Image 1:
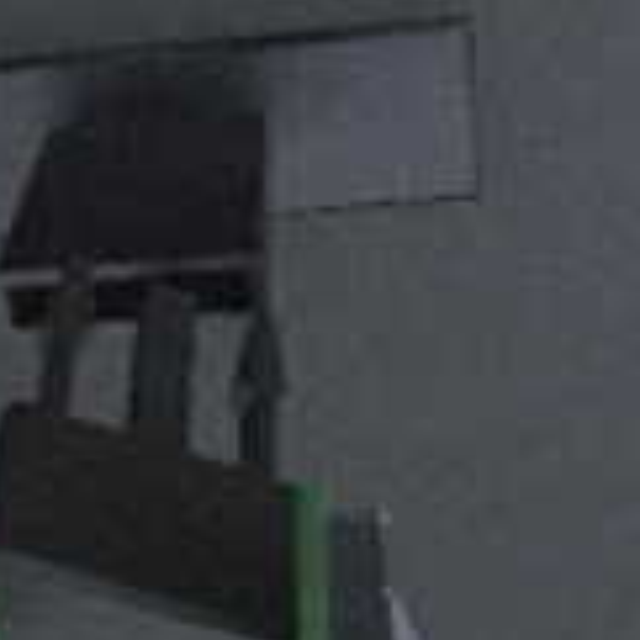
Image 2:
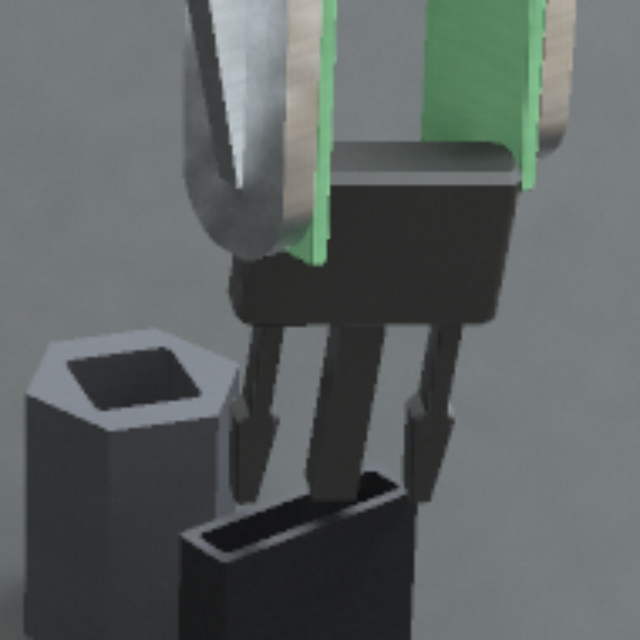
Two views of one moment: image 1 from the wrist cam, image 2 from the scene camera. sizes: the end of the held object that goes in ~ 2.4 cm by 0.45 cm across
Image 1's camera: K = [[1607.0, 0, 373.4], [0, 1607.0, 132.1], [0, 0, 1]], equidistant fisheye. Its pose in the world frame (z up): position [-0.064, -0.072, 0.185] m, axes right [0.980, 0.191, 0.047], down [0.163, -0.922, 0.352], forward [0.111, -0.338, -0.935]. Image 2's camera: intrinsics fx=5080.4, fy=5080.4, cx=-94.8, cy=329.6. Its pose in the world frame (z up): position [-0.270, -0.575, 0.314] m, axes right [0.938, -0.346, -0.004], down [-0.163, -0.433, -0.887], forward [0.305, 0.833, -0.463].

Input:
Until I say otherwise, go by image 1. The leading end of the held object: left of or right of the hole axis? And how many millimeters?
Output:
3.8 mm right
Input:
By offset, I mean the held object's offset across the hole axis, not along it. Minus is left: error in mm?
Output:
3.8 mm
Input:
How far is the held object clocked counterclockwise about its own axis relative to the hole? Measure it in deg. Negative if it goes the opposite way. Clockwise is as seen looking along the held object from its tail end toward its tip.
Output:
-28
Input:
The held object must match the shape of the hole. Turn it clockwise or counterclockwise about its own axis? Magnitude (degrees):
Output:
28 deg counterclockwise
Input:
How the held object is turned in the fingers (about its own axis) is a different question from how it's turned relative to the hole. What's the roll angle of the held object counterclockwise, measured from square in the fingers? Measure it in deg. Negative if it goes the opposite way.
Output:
-29
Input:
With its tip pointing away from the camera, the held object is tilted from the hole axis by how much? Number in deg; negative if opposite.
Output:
-9
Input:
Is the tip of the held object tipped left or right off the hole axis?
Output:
left
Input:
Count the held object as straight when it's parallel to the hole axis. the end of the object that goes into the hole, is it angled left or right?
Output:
left
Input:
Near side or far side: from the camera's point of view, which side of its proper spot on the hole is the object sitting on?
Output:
Near side
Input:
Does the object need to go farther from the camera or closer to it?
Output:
Farther from the camera, by 1.1 mm.
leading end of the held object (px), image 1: (167,302)
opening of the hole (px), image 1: (128,299)
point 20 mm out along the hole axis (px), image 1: (108,401)
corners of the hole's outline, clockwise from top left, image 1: (3,286), (249,266), (255,311), (12,331)
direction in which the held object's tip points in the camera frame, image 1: [-0.05, -0.50, 0.86]
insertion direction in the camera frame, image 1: [-0.05, -0.35, 0.93]
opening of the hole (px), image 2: (300,511)
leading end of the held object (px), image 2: (329,490)
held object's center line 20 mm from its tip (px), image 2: (355,340)
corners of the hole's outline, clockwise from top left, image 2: (196,535), (372,469), (402,487), (225,554)
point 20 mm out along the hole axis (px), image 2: (306,346)
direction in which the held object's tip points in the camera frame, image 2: [-0.09, 0.81, 0.58]
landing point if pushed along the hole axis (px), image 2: (329,500)
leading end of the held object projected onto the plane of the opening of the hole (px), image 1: (168,297)
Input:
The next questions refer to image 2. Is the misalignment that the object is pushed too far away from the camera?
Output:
Yes
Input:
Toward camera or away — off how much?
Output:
2.5 mm away from the camera.
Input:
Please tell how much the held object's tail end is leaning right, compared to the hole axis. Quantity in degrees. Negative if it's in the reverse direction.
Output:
6
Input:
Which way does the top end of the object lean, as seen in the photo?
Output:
Right
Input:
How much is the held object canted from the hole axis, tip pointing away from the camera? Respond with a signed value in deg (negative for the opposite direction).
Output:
8
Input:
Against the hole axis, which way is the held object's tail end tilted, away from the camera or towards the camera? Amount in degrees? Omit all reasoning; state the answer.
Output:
8 deg towards
